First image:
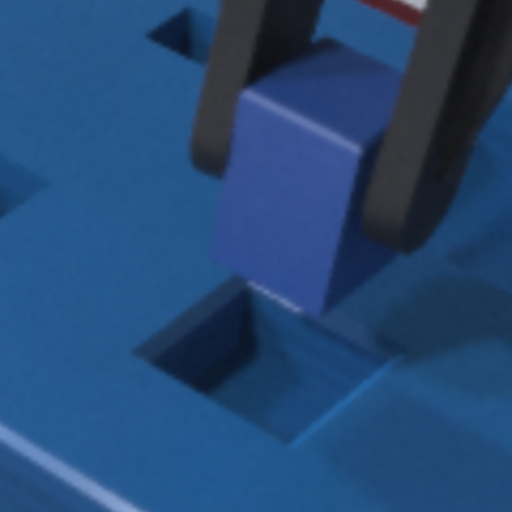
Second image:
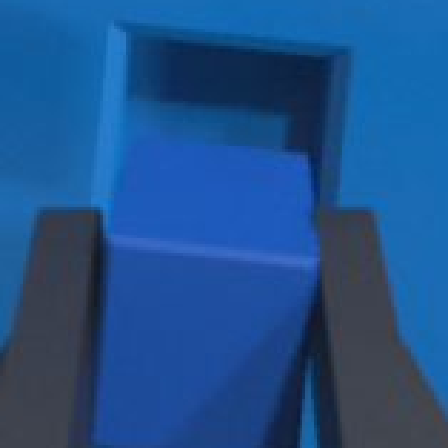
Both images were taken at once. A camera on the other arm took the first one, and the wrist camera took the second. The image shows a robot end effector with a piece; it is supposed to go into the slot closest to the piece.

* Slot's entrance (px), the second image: (218, 155)
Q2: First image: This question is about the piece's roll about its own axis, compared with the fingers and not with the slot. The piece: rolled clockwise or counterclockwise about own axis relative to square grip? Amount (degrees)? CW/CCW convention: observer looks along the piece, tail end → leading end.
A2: Clockwise, 6 degrees
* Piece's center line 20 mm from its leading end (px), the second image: (202, 342)
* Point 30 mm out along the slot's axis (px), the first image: (322, 128)
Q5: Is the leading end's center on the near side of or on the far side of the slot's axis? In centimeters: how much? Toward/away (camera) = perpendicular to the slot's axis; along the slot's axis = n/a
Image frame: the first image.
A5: Far side, 0.20 cm
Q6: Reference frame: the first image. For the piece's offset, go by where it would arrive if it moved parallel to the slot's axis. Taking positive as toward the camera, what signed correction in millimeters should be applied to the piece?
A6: +2.0 mm
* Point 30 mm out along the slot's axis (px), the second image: (207, 299)
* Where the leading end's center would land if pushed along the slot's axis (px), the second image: (215, 180)
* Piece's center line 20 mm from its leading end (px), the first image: (338, 105)
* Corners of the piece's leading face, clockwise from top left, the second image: (139, 139), (300, 158), (284, 320), (122, 301)
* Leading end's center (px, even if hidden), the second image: (211, 229)
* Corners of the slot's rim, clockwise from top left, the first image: (149, 352), (252, 274), (391, 350), (290, 434)
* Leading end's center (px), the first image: (302, 261)
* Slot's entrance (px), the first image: (270, 351)
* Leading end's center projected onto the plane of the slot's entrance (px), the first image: (283, 342)
